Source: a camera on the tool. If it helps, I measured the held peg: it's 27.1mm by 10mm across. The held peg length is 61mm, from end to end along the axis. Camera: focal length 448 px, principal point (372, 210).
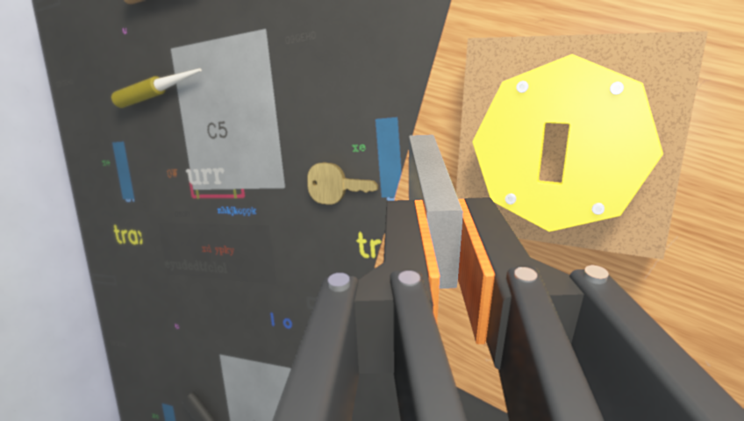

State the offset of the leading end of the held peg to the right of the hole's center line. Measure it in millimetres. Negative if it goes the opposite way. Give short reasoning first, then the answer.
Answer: Tip at (420, 166), hole at (553, 154)
Gap along the axis ≈ 48.2 mm
Pushed straight in, it lands at (452, 155)
Its miss has a component of 100.7 px to the left
Scale that way ≈ 2.13 px/mm
Offset = 100.7 / 2.13 = 47.3 mm
=> -47.3
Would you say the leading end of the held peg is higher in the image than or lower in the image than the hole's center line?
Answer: Lower
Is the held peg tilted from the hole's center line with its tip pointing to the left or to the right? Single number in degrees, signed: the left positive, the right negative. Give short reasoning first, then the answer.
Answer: Tip at (420, 166)
50 mm back along its center line: (437, 231)
If it were straight, that would be at (367, 186)
The difference has a component of 62.9 px to the right
At about 3.03 px/mm, that's 62.9 / 3.03 = 20.8 mm
Its back end leans asin(20.8 / 50) = 25° that way, so its tip points to the left
=> 25
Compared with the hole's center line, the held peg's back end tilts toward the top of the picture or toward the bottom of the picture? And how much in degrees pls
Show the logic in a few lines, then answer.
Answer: Tip at (420, 166)
50 mm back along its center line: (437, 231)
If it were straight, that would be at (367, 186)
The difference has a component of 43.7 px toward the bottom of the picture
At about 3.15 px/mm, that's 43.7 / 3.15 = 13.9 mm
Its back end leans asin(13.9 / 50) = 16° that way, so its tip points toward the top of the picture
=> Down, 16°
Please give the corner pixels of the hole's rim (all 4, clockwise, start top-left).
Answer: (544, 122), (569, 123), (561, 185), (537, 182)
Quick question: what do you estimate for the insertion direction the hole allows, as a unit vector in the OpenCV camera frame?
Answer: [0.42, -0.21, 0.88]
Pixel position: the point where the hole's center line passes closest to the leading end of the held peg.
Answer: (544, 166)
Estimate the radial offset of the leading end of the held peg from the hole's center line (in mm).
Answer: 47.2 mm
